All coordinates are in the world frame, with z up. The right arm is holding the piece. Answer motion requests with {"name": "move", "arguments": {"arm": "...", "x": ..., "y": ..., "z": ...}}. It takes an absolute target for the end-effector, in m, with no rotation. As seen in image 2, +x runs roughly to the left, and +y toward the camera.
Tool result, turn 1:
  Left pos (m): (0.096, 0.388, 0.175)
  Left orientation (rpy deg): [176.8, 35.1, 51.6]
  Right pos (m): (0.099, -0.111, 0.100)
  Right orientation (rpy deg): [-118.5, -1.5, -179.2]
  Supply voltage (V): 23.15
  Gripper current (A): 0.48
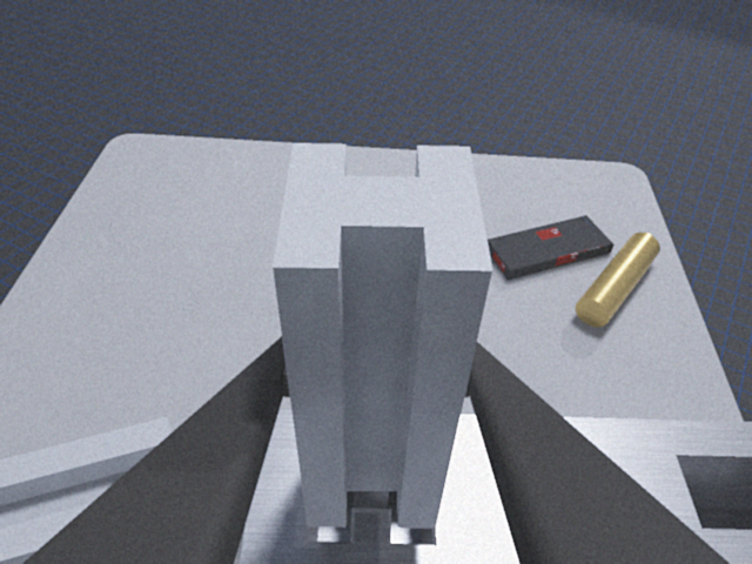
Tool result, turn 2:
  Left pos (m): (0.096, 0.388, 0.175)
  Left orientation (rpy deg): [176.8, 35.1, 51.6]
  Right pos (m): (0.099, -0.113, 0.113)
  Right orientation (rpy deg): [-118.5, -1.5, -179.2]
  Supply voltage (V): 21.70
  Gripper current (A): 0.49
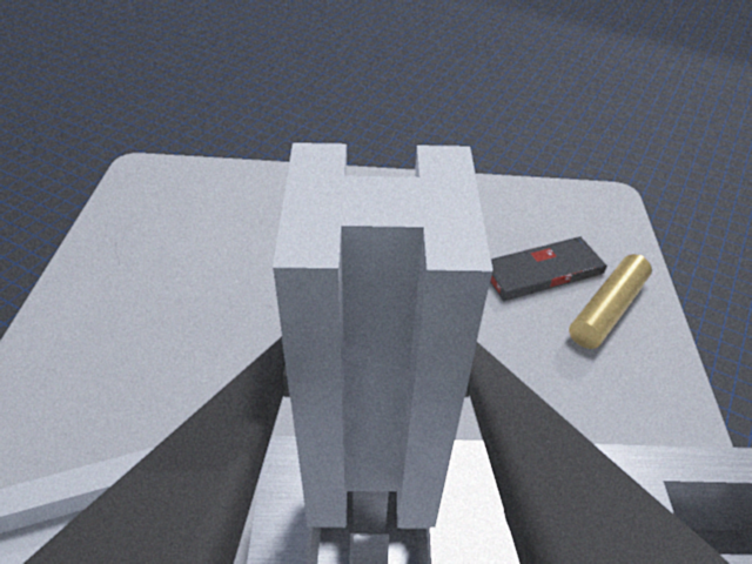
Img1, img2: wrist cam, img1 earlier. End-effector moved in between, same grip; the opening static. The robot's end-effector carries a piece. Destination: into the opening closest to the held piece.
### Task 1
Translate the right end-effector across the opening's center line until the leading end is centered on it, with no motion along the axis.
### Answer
{"name": "move", "arguments": {"arm": "right", "x": 0.099, "y": -0.115, "z": 0.113}}
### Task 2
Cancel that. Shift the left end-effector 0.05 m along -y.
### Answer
{"name": "move", "arguments": {"arm": "left", "x": 0.096, "y": 0.338, "z": 0.175}}
